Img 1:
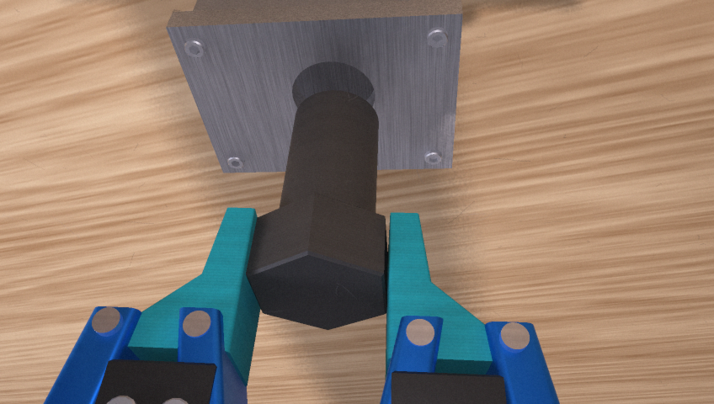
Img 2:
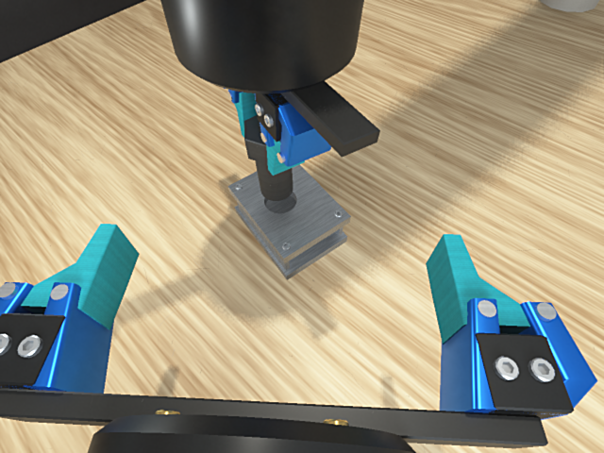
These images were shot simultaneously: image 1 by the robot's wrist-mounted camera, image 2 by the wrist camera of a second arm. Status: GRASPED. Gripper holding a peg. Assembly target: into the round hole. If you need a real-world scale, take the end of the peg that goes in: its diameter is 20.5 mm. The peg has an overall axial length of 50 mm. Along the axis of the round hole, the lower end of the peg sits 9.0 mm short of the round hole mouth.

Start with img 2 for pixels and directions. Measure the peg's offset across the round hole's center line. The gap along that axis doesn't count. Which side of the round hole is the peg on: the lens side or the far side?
the far side

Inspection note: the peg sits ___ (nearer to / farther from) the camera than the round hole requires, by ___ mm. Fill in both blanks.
Farther from, 1.2 mm

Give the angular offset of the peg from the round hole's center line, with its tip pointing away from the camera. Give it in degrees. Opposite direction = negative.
0
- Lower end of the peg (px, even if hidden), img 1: (337, 117)
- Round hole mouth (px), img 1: (333, 95)
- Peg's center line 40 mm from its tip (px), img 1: (323, 252)
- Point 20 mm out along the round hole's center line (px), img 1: (327, 151)
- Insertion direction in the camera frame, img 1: [0.05, -0.77, 0.63]
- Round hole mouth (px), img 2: (280, 200)
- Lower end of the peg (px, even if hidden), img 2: (277, 190)
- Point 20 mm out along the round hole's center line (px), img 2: (278, 179)
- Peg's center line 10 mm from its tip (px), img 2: (275, 179)
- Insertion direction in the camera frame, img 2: [0.03, 0.56, 0.83]
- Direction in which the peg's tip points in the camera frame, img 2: [0.03, 0.56, 0.83]
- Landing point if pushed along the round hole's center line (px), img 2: (278, 199)
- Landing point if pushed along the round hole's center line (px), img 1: (339, 93)
